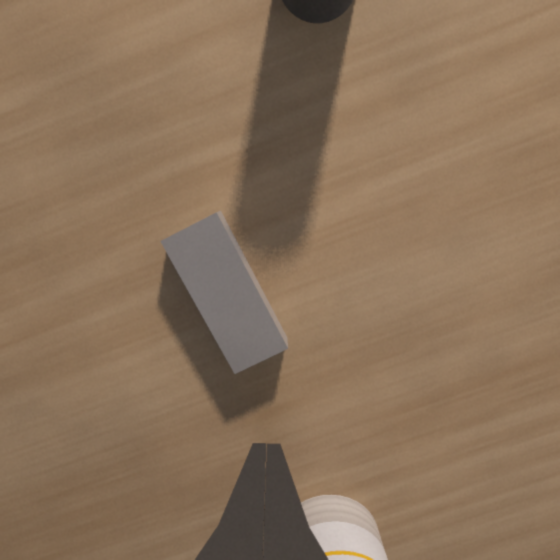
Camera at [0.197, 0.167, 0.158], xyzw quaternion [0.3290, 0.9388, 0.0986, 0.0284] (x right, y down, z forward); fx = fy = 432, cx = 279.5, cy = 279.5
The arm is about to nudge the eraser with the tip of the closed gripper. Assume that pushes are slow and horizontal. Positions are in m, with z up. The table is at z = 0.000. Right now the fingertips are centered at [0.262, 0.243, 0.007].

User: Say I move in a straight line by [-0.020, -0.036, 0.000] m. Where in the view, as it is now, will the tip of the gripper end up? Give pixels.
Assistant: [248, 353]

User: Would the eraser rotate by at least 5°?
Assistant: No.

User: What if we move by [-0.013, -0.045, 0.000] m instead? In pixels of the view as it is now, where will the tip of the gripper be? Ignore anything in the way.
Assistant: [216, 348]
